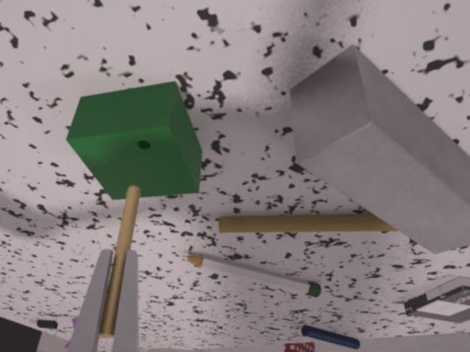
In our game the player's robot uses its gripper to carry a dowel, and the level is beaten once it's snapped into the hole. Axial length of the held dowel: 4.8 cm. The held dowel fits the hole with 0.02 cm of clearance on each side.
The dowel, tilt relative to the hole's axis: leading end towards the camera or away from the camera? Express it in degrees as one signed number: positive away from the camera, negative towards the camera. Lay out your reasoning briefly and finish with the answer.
If it were straight, the dowel would be seen about 57° from end-on
It's seen about 56° from end-on
Its back end leans 57 - 56 = 1° towards the camera, so its leading end points away from the camera
Final answer: 1

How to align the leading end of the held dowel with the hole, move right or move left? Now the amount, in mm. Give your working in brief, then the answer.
Leading end at (134, 186), hole at (143, 145)
Gap along the axis ≈ 17.5 mm
Pushed straight in, it lands at (142, 145)
Its miss has a component of 0.8 px left
Scale that way ≈ 2.84 px/mm
Offset = 0.8 / 2.84 = 0.3 mm
Final answer: right, 0.3 mm

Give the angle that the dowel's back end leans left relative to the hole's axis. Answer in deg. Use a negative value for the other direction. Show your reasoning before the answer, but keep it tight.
Leading end at (134, 186)
30 mm back along its center line: (118, 272)
If it were straight, that would be at (117, 272)
The difference has a component of 0.9 px right
At about 3.52 px/mm, that's 0.9 / 3.52 = 0.3 mm
Its back end leans asin(0.3 / 30) = 1° that way, so its leading end points left
Final answer: -1

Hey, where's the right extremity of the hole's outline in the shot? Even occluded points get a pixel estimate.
(150, 146)

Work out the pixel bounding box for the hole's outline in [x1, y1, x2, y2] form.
[137, 140, 150, 149]

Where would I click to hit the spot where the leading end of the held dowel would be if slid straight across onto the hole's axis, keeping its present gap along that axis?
(135, 185)

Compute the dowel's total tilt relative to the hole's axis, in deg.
1°
